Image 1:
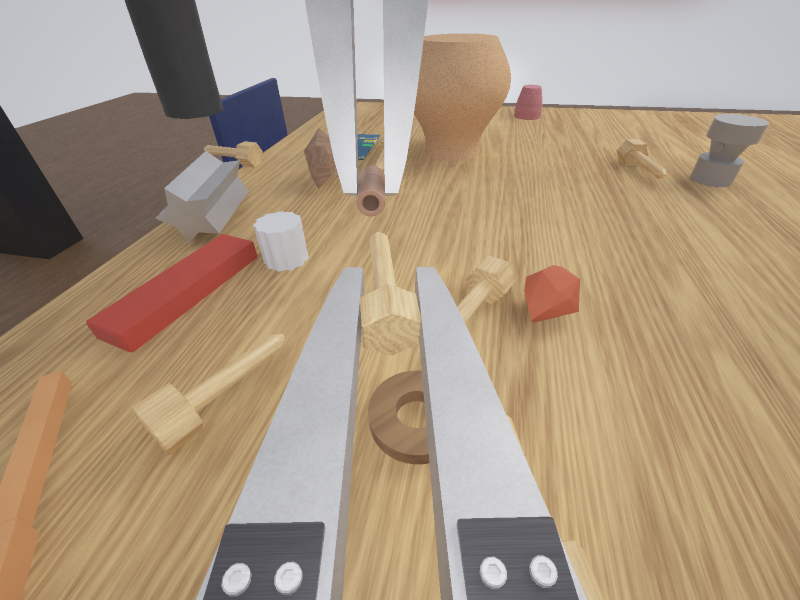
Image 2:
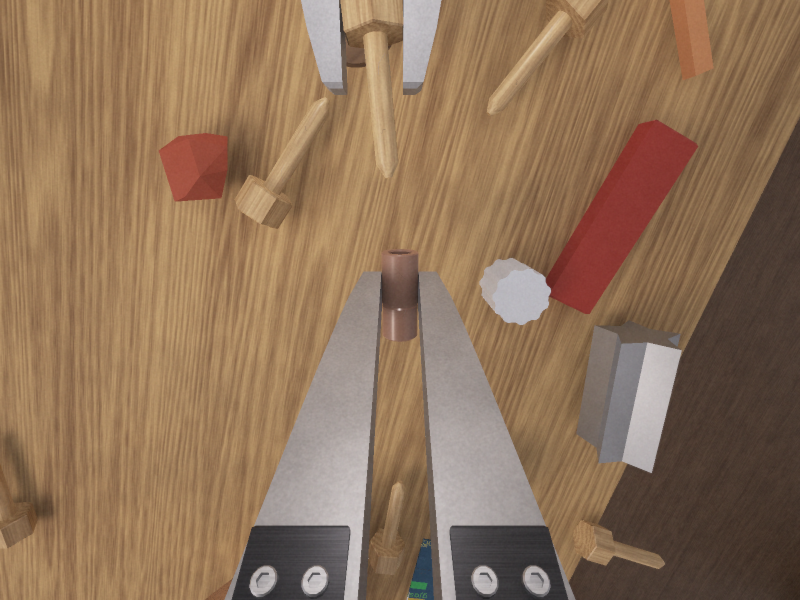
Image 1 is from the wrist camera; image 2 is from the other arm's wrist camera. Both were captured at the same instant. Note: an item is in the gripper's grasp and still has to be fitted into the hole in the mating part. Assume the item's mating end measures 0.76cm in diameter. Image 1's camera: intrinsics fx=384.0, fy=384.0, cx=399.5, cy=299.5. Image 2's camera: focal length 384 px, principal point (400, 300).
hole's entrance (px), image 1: (370, 203)
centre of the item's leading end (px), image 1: (378, 234)
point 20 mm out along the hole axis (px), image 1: (369, 224)
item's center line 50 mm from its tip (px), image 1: (390, 322)
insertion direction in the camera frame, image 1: [-0.03, -0.63, 0.78]
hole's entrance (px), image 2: (400, 251)
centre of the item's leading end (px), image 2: (388, 177)
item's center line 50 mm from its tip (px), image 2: (372, 10)
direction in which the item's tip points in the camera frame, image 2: [0.09, 0.97, 0.22]
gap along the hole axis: 25.0 mm
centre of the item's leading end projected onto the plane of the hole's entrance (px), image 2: (389, 250)
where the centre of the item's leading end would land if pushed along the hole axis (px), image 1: (379, 207)

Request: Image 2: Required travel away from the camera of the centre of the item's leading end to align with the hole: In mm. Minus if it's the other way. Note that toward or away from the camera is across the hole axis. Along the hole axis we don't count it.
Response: -2.0

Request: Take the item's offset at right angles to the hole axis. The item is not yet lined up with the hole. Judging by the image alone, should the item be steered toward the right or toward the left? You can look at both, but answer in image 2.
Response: Toward the right

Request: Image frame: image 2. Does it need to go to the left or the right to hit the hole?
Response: right

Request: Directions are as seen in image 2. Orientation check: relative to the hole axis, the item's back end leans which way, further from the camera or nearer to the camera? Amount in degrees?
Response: further, 5°

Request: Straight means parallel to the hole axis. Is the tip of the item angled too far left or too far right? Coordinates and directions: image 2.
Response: Too far right

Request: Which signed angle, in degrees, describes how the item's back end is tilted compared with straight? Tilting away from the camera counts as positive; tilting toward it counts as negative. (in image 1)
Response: +4°
